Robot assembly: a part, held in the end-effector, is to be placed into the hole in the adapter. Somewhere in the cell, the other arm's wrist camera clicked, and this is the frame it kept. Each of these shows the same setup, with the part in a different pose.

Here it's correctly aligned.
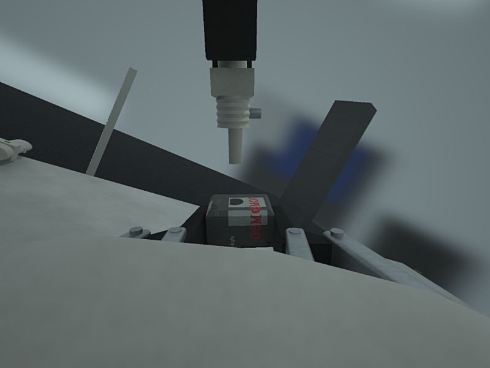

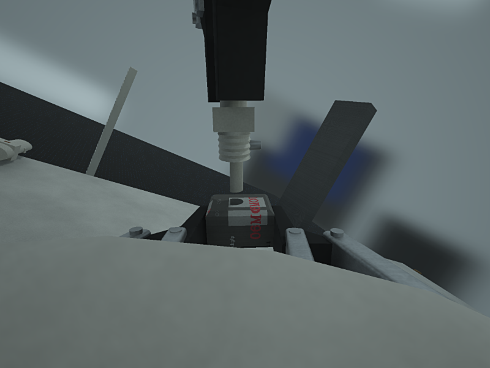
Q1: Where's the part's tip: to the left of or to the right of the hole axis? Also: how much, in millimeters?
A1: Right, 0.3 mm

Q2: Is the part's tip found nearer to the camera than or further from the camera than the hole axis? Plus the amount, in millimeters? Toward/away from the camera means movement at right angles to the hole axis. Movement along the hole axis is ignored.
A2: 0.0 mm

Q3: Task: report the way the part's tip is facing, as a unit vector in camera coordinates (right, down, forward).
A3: [0.00, 0.95, 0.32]

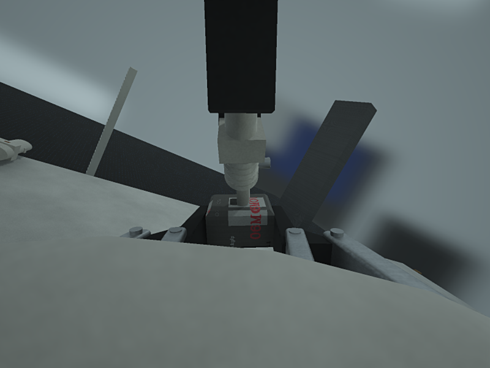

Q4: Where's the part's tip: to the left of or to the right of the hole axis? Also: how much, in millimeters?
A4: Right, 3.4 mm

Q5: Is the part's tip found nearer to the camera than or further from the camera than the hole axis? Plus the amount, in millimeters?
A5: Nearer, 2.4 mm

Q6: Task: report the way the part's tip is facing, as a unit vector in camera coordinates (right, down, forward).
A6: [-0.01, 0.76, 0.65]

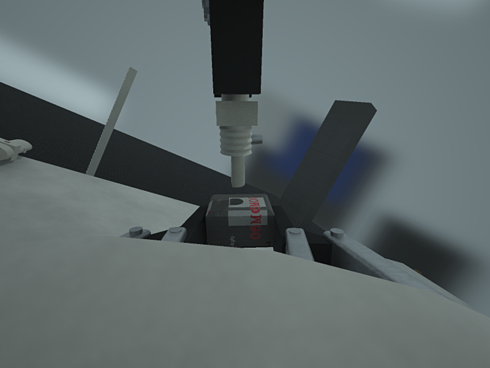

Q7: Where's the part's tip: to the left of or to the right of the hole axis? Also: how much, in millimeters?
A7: Right, 1.0 mm

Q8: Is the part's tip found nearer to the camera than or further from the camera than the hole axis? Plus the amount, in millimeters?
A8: Further, 0.9 mm

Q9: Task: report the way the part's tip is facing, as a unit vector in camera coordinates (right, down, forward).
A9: [0.00, 0.95, 0.32]

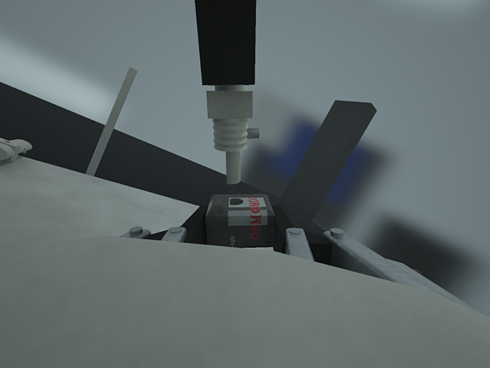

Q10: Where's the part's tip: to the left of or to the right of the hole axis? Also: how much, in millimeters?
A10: Left, 1.3 mm

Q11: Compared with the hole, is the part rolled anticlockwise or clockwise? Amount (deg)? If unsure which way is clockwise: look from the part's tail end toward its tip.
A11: Anticlockwise, 1°

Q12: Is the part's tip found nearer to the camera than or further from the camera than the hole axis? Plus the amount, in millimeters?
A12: Nearer, 4.5 mm

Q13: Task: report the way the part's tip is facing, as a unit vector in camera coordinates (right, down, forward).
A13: [0.00, 0.93, 0.36]

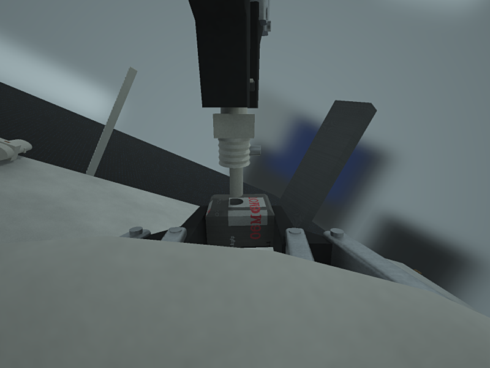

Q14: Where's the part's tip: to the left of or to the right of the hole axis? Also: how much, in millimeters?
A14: 0.0 mm

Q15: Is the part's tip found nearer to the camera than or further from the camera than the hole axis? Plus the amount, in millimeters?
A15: 0.0 mm

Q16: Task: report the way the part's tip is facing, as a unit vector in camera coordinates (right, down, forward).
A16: [-0.01, 0.95, 0.32]

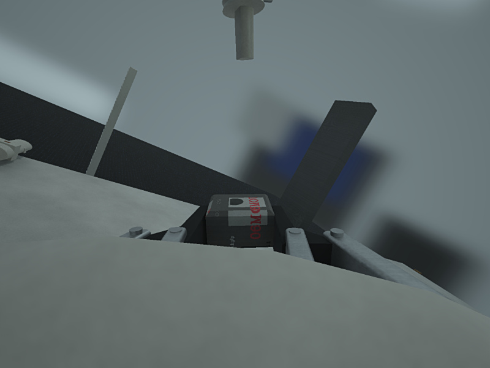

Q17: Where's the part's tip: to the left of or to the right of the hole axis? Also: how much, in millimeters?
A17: Right, 5.0 mm

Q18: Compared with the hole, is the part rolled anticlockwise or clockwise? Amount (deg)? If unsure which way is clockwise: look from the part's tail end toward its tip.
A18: Anticlockwise, 19°

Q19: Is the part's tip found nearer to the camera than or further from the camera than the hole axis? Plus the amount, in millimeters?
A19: Further, 0.2 mm

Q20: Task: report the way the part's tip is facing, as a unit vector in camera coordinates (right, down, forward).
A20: [0.03, 0.92, 0.39]
